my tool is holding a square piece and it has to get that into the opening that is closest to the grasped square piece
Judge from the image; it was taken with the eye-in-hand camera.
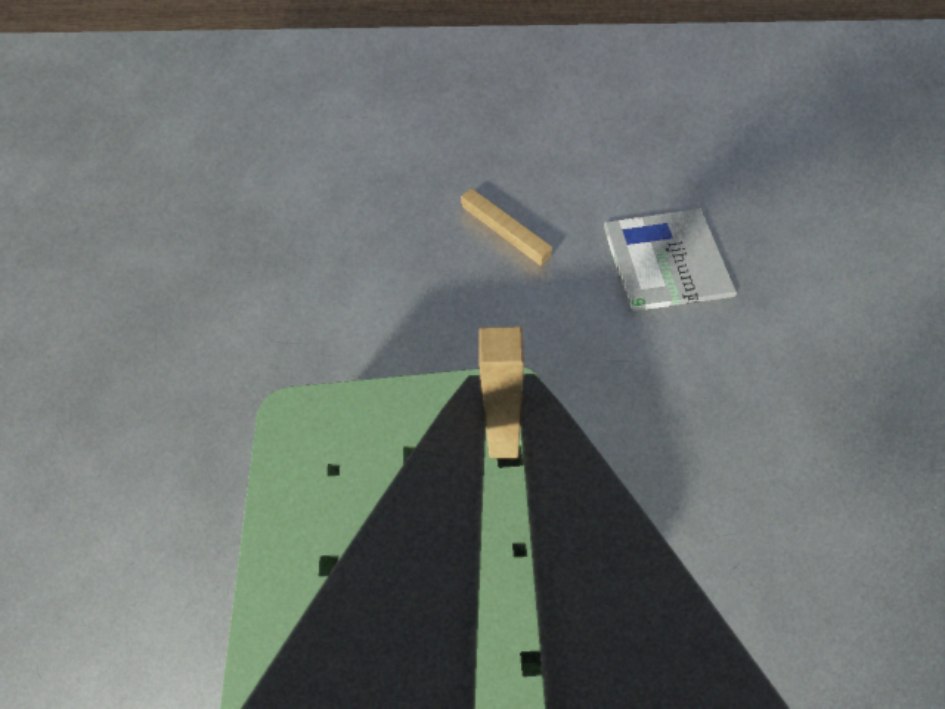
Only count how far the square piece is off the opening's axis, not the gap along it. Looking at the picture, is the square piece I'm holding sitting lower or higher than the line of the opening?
lower

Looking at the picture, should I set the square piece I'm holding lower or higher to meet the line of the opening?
higher

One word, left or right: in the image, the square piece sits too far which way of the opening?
left

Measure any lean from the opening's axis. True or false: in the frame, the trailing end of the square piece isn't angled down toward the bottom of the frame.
True

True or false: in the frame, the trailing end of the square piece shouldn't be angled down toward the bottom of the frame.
False

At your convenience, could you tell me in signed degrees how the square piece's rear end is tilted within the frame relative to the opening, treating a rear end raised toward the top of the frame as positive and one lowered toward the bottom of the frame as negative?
+3°
